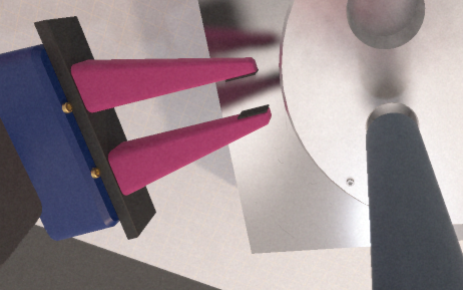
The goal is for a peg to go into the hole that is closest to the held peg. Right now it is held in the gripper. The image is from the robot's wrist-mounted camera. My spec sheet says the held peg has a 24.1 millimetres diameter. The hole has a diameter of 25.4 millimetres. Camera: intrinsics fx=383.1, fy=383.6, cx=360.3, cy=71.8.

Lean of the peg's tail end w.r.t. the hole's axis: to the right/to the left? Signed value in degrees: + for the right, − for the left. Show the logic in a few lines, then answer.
Leading end at (393, 138)
50 mm back along its center line: (407, 211)
If it were straight, that would be at (405, 214)
The difference has a component of 1.9 px to the right
At about 3.2 px/mm, that's 1.9 / 3.2 = 0.6 mm
Its tail end leans asin(0.6 / 50) = 1° that way, so its leading end points to the left
So: 1
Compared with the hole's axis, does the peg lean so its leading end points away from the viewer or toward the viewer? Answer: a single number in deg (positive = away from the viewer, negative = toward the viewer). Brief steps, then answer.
If it were straight, the peg would be seen about 29° from end-on
It's seen about 27° from end-on
Its tail end leans 29 - 27 = 2° toward the viewer, so its leading end points away from the viewer
So: 2
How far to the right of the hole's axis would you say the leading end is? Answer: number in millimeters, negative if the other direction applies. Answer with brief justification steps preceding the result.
Leading end at (393, 138), hole at (392, 127)
Gap along the axis ≈ 22.1 mm
Pushed straight in, it lands at (389, 116)
Its miss has a component of 1.1 px to the left
Scale that way ≈ 2.03 px/mm
Offset = 1.1 / 2.03 = 0.5 mm
So: -0.5
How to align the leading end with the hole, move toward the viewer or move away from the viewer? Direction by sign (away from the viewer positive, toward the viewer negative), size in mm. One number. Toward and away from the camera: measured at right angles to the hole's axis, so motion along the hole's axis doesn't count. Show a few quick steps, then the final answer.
Leading end at (393, 138), hole at (392, 127)
Gap along the axis ≈ 22.1 mm
Pushed straight in, it lands at (389, 116)
Its miss has a component of 10.9 px toward the viewer
Scale that way ≈ 1.83 px/mm
Offset = 10.9 / 1.83 = 6.0 mm
So: 6.0
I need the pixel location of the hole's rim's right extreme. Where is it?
(417, 123)
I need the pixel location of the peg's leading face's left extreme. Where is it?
(366, 142)
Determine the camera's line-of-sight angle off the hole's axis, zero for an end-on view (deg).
27
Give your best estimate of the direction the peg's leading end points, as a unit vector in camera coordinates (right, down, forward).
[-0.01, -0.30, 0.96]
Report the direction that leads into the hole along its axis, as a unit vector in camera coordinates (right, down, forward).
[0.00, -0.32, 0.95]
